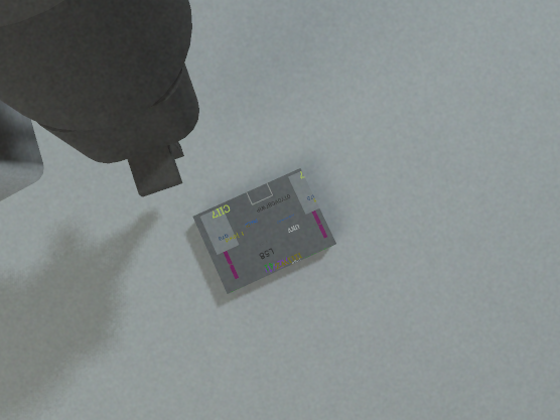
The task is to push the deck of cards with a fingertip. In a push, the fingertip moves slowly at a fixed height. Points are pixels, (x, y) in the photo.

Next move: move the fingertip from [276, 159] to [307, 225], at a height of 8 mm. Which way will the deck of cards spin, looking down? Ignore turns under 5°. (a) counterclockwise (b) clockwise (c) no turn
b
